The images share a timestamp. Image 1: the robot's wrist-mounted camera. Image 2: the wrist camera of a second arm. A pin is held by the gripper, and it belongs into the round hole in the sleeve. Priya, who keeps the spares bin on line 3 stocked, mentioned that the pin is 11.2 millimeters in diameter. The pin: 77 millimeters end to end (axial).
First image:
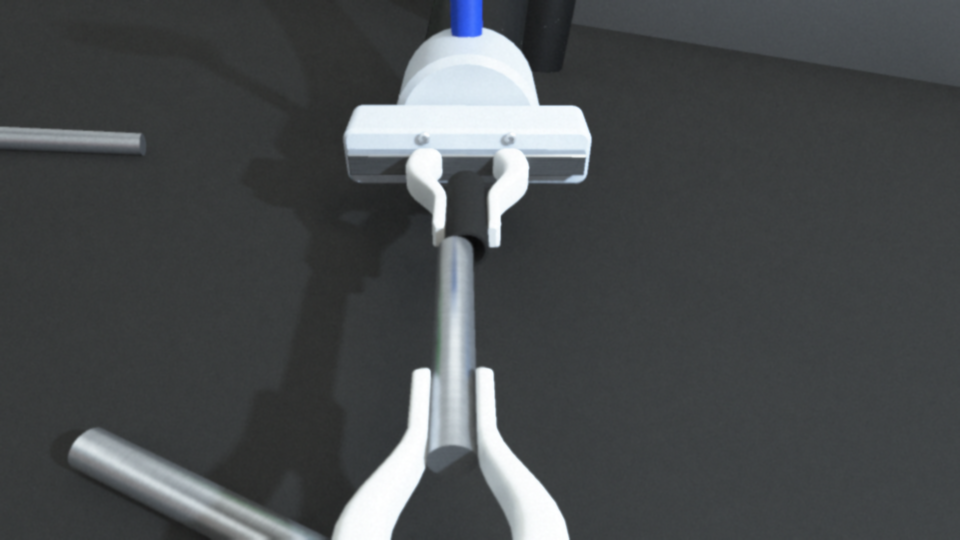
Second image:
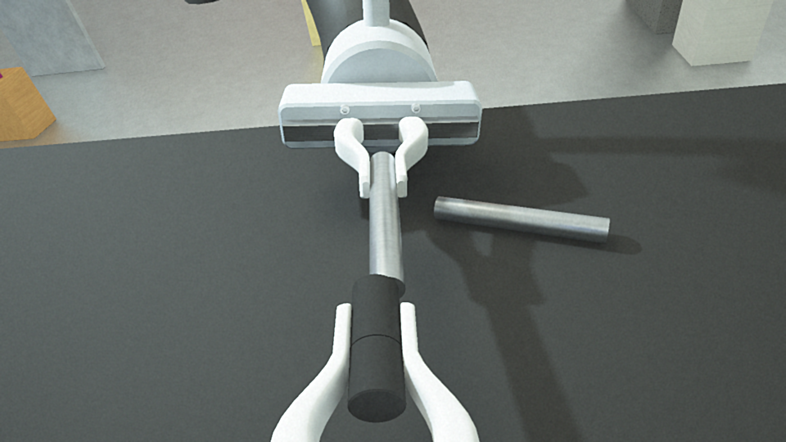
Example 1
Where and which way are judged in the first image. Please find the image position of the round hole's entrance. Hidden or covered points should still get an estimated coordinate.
(466, 250)
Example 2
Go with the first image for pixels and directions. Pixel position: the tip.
(455, 251)
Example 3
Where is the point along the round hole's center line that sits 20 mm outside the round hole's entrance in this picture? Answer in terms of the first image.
(467, 290)
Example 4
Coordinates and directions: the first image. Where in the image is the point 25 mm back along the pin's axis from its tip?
(454, 302)
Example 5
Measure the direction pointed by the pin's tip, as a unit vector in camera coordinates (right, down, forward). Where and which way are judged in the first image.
[-0.02, -0.61, 0.79]
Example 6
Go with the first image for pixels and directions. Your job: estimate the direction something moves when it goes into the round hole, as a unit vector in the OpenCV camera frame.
[-0.02, -0.61, 0.79]
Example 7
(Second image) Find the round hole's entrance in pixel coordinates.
(375, 290)
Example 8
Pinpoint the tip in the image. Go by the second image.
(387, 289)
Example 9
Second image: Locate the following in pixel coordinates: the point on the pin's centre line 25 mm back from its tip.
(385, 238)
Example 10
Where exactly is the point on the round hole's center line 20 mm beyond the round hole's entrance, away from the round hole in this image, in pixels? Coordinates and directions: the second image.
(374, 248)
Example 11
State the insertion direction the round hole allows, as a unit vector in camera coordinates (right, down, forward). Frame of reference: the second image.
[0.04, 0.61, -0.80]
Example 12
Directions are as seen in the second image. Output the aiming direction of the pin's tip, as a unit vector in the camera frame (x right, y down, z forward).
[0.04, 0.61, -0.80]
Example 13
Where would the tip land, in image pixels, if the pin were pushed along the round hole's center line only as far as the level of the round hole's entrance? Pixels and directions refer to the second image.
(387, 290)
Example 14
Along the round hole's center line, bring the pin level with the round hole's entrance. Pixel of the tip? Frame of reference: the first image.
(455, 250)
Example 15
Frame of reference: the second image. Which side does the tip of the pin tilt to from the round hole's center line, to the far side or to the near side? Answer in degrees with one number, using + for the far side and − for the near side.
0
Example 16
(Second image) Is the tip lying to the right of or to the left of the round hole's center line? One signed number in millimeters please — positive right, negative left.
4
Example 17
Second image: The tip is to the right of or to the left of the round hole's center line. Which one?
Right
